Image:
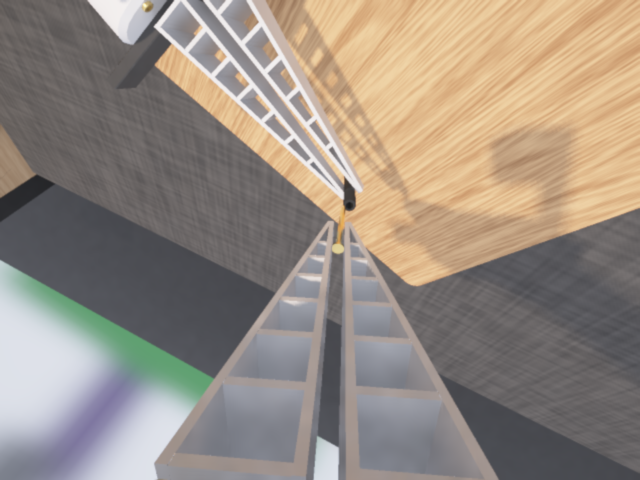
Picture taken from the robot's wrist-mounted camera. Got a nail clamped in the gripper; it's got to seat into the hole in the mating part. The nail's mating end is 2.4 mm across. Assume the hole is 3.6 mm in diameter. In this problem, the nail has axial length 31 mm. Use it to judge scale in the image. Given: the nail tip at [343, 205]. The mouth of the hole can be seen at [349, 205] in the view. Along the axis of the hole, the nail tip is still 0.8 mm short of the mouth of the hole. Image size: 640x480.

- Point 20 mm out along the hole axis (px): [349, 226]
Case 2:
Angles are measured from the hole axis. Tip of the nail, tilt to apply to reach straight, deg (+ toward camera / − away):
-8°
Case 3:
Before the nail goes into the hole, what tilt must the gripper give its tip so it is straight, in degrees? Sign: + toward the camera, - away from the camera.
-8°
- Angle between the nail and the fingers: 17°
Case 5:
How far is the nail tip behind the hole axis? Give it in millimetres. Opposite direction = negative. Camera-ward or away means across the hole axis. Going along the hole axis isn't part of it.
-1
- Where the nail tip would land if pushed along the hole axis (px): [343, 204]
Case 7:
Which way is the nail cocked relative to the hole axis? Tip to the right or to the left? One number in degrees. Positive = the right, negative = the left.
4
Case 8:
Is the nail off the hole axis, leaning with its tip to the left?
No
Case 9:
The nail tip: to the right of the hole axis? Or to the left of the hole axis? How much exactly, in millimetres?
3 mm left
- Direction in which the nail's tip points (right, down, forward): [0.13, -0.64, 0.76]
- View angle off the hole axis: 27°
